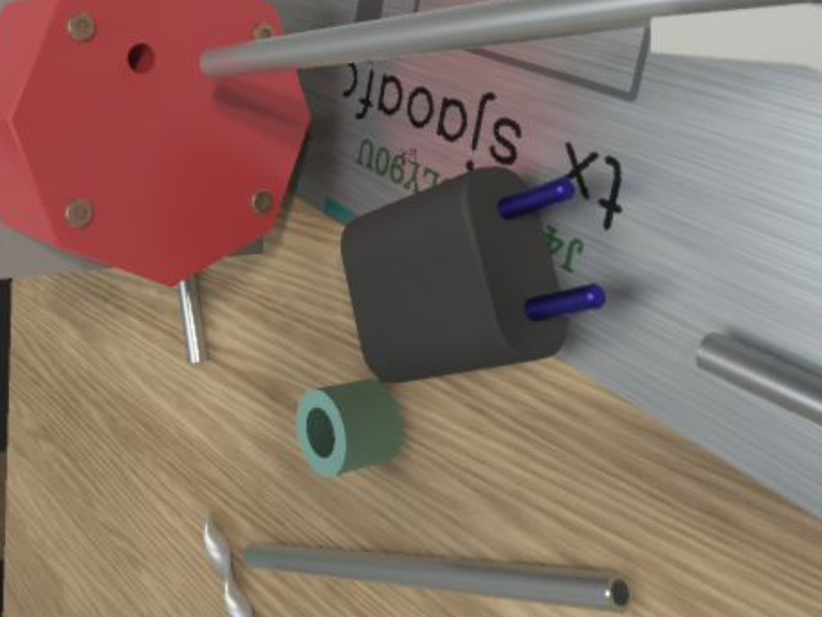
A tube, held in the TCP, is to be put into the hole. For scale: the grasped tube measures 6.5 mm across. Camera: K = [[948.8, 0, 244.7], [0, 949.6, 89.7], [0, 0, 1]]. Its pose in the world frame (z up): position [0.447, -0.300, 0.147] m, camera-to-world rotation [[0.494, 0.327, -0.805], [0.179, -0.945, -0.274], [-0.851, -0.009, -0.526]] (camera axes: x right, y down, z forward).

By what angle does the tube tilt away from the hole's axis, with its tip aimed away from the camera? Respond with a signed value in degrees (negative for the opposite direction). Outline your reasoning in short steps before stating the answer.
If it were straight, the tube would be seen about 30° from end-on
It's seen about 34° from end-on
Its rear end leans 34 - 30 = 4° further from the camera, so its tip points nearer to the camera
Answer: -4

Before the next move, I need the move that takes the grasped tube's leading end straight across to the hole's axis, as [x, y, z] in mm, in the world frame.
[-0.4, 1.2, 6.6]

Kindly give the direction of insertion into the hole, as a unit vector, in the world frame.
[-0.95, -0.32, 0.00]

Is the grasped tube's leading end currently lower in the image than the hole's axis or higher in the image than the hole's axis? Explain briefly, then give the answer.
Tip at (213,63), hole at (141,58)
Gap along the axis ≈ 20.1 mm
Pushed straight in, it lands at (168,64)
Its miss has a component of 7.4 px toward the bottom of the picture
Scale that way ≈ 4.51 px/mm
Offset = 7.4 / 4.51 = 1.6 mm
Answer: Lower

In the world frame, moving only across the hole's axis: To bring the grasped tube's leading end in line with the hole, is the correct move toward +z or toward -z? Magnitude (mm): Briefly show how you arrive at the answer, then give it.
Move toward the bottom of the picture ≈ -1.6 mm, along [0.32, -0.95, -0.06]
Move further from the camera ≈ -6.5 mm, along [-0.02, 0.06, -1.00]
z: -1.6 × -0.06 + -6.5 × -1.0 = 6.6 mm
Answer: +z, 6.6 mm

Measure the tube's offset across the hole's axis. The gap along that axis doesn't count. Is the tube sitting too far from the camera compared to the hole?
Yes

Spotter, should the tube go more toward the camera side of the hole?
Yes

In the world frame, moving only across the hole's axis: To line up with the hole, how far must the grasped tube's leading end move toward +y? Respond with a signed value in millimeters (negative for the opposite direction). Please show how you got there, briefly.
Move toward the bottom of the picture ≈ -1.6 mm, along [0.32, -0.95, -0.06]
Move further from the camera ≈ -6.5 mm, along [-0.02, 0.06, -1.00]
y: -1.6 × -0.95 + -6.5 × 0.06 = 1.1 mm
Answer: +1.1

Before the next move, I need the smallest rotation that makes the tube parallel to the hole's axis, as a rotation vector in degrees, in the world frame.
[1, -4, -4]

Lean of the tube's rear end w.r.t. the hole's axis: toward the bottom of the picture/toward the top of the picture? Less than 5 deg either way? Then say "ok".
ok

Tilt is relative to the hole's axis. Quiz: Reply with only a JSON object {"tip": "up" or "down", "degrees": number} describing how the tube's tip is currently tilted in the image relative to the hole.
{"tip": "down", "degrees": 4}

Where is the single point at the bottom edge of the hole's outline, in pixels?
(142,74)

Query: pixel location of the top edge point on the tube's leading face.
(211,47)

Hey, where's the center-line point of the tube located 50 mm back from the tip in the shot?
(382,38)

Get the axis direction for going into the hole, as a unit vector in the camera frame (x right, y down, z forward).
[-0.53, -0.01, 0.85]

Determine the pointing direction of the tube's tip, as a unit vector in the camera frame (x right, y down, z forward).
[-0.58, 0.06, 0.81]

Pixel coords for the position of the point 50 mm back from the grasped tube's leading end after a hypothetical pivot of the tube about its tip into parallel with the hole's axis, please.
(367,58)
